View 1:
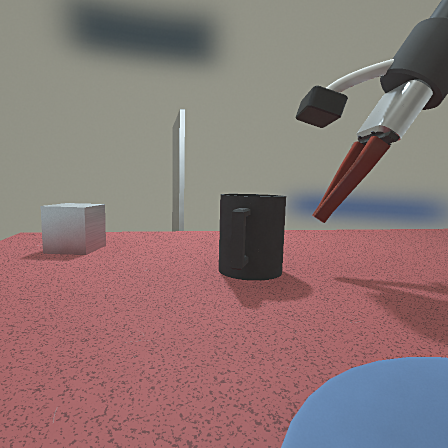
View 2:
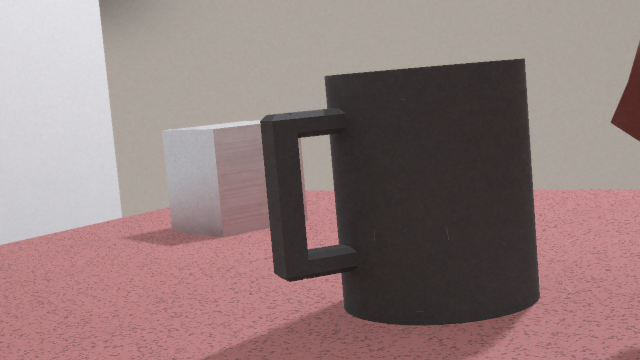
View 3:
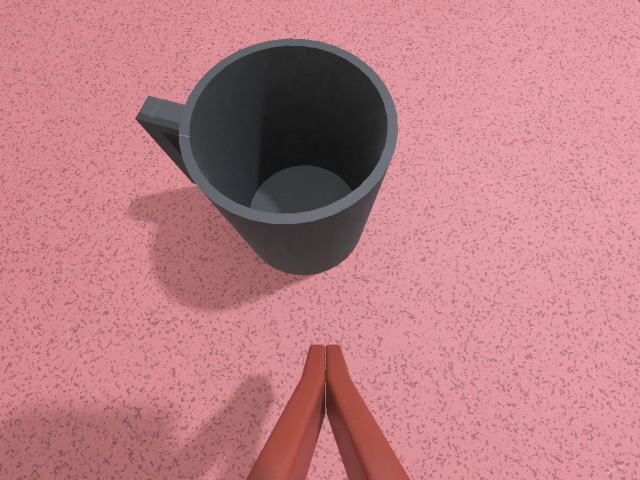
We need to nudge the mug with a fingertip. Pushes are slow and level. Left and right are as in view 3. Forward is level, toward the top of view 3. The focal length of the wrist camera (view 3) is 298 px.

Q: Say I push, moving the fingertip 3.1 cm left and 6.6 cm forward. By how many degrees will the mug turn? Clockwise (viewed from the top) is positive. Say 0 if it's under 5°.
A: 17

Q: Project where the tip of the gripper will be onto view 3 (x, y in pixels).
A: (249, 193)

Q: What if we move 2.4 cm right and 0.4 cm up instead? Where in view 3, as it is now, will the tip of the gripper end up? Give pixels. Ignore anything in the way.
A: (395, 365)

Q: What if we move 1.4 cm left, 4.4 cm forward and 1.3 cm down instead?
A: (292, 253)

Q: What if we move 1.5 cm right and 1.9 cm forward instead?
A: (365, 309)

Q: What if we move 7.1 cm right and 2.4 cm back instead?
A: (541, 443)
